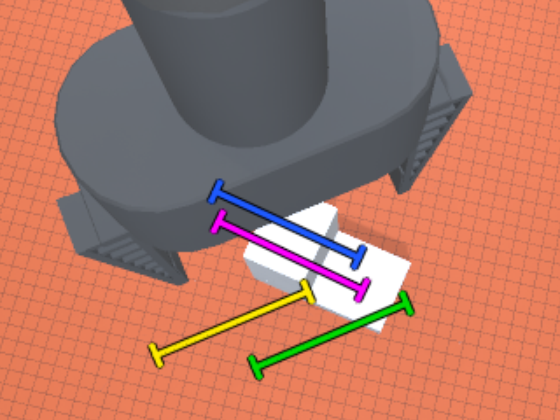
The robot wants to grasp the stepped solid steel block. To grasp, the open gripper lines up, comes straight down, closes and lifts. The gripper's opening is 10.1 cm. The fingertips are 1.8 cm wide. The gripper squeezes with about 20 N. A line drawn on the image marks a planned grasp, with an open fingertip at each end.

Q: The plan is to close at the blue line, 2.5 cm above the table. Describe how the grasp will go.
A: It's held firmly, and lifts cleanly.
